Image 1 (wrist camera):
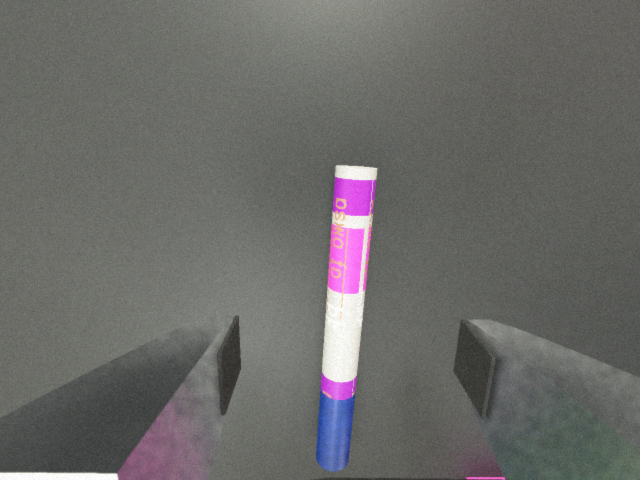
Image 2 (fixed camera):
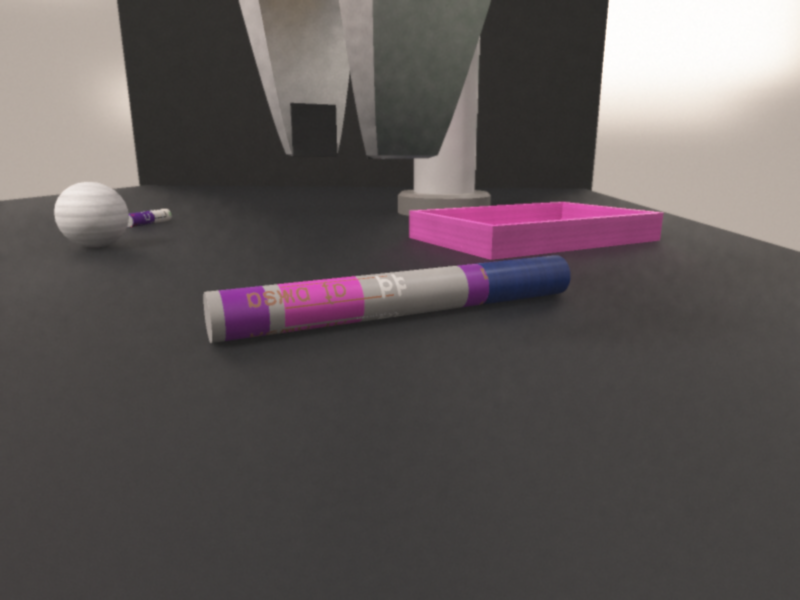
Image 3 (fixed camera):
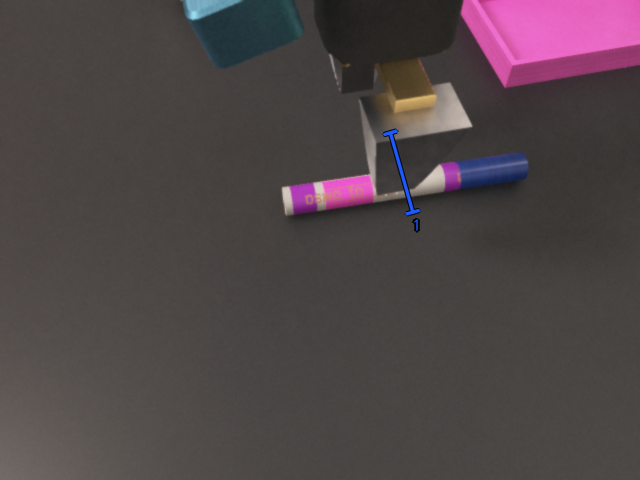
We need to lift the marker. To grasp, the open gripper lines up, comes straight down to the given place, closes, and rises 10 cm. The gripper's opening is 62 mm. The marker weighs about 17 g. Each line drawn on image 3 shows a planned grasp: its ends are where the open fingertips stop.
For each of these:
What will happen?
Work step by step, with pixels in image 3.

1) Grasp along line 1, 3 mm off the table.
Open fingertips: (390, 132) and (412, 212)
Way in: clear.
The fingers overlap it by 13 mm from their tips.
Width at the pads: 15 mm
Once gripped, the pads press on it head-on.
Weight: about 17 g
Center of mass: (405, 183), 1 mm horizontally from the middle of where it's gripped
The pads can hold that.
Answer: It's held firmly, and lifts cleanly.
